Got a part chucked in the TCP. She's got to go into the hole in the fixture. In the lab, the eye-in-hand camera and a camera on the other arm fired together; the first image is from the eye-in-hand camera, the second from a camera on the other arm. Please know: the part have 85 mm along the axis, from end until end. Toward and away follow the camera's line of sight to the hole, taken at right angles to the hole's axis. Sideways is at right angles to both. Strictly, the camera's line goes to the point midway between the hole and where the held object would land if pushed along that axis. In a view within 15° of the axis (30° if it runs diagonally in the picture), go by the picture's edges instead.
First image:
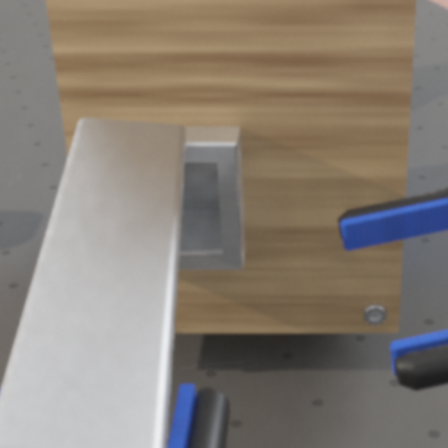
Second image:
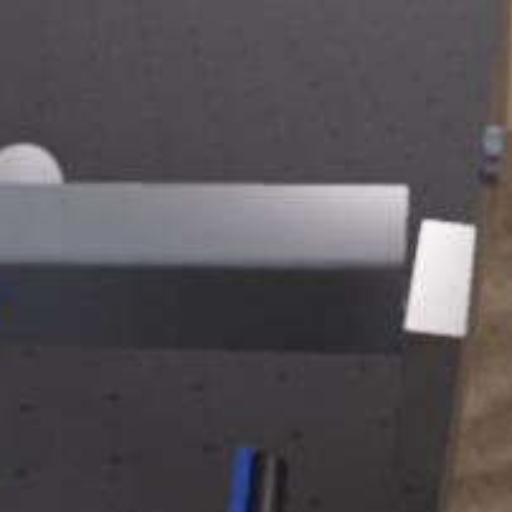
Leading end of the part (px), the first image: [131, 168]
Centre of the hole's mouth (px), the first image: [168, 209]
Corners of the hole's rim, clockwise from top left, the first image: [110, 162], [217, 162], [222, 255], [121, 255]
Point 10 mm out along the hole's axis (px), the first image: [160, 234]
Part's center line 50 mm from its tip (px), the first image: [105, 329]
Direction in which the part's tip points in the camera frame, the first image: [-0.08, -0.55, 0.83]
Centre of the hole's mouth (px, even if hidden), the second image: [406, 342]
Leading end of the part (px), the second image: [405, 271]
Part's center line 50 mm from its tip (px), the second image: [102, 265]
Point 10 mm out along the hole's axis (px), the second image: [345, 335]
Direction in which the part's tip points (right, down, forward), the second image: [1.00, 0.02, -0.10]
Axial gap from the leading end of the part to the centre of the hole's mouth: 2 mm
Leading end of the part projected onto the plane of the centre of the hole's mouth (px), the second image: [414, 272]
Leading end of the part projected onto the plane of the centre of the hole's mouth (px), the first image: [133, 165]
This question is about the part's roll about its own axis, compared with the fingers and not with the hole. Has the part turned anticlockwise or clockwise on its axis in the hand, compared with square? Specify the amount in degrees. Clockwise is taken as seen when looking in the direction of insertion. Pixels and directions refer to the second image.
Clockwise, 7°
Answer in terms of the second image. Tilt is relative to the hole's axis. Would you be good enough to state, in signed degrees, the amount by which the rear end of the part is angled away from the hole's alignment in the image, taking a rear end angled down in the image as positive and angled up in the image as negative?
+6°
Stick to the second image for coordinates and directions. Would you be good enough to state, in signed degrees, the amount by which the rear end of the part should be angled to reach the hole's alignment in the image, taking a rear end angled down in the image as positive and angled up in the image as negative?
-6°
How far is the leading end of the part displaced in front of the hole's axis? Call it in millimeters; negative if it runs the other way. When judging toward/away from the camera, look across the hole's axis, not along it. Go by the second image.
+1
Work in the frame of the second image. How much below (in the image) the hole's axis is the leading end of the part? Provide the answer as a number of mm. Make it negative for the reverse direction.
-11
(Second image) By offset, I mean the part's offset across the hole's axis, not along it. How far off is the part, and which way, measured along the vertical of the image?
11 mm toward the top
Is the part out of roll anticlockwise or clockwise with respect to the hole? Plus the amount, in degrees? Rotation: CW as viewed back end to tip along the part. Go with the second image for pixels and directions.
Clockwise, 7°
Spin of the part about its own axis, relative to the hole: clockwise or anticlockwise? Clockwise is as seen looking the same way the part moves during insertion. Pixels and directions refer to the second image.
Clockwise
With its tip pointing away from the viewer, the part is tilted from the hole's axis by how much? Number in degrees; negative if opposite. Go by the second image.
+2
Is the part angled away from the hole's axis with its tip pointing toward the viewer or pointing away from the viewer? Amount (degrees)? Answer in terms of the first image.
Toward, 2°
